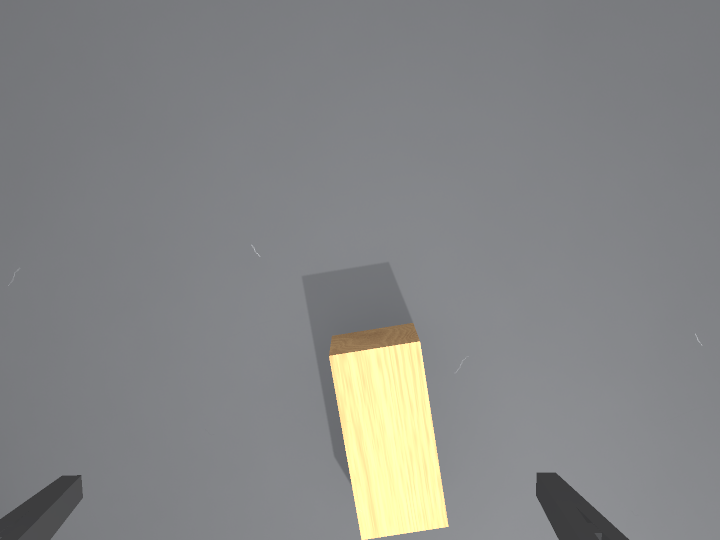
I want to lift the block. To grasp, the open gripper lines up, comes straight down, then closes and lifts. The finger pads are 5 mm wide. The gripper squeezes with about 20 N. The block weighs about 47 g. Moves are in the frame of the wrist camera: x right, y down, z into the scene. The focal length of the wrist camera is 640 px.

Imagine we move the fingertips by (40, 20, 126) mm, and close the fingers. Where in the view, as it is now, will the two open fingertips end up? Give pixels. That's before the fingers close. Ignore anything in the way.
(317, 430) and (549, 429)

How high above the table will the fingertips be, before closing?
18 mm

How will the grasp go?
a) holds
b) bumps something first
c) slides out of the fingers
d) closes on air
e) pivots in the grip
a
